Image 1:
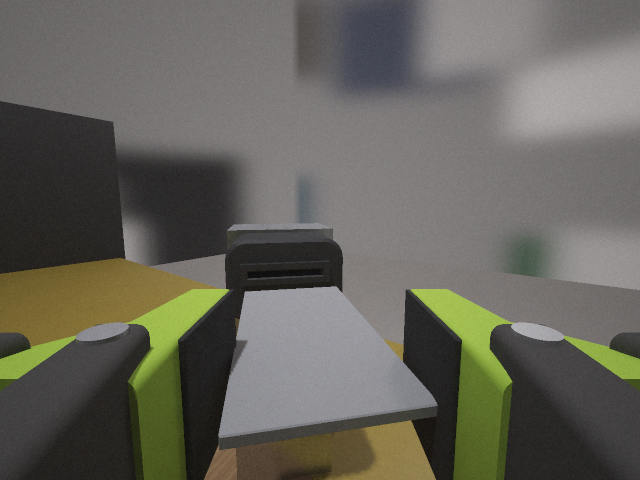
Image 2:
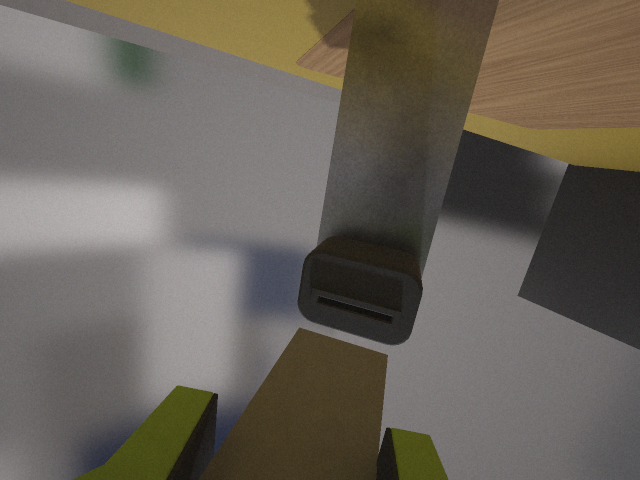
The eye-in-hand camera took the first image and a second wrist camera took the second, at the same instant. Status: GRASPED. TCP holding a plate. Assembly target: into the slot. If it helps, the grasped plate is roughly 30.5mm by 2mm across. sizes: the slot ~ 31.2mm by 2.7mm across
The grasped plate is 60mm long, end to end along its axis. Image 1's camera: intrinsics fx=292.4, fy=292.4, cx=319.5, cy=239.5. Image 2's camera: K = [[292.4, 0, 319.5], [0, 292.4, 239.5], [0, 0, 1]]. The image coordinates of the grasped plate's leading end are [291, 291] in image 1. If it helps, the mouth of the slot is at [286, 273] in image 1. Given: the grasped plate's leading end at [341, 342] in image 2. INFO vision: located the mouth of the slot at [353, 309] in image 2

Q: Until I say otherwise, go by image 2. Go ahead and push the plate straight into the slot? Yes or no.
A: Yes. It's lined up and straight, so slide it straight in.
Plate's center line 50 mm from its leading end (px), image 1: [321, 380]
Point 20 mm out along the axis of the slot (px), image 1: [291, 287]
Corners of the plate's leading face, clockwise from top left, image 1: [244, 291], [336, 286], [336, 291], [245, 297]
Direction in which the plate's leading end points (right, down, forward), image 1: [-0.19, -0.13, 0.97]
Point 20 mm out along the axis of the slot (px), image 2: [343, 335]
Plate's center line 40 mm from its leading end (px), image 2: [302, 451]
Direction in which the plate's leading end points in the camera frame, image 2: [0.27, -0.23, 0.93]
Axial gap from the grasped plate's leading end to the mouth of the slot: 24.7 mm
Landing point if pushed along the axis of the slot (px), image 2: [353, 309]
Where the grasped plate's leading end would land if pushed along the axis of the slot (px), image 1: [286, 273]

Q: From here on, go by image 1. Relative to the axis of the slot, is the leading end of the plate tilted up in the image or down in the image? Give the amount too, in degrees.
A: 0 degrees
